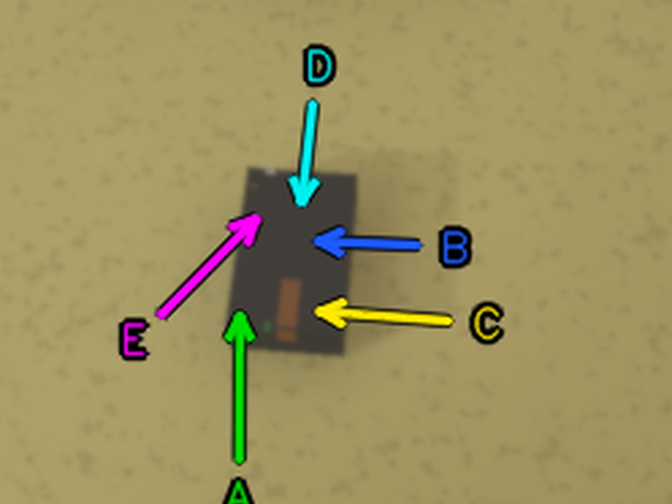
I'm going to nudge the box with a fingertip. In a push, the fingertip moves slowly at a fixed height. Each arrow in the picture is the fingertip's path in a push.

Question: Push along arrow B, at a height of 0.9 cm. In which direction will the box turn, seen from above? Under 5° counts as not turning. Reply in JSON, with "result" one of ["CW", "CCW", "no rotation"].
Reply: {"result": "CCW"}
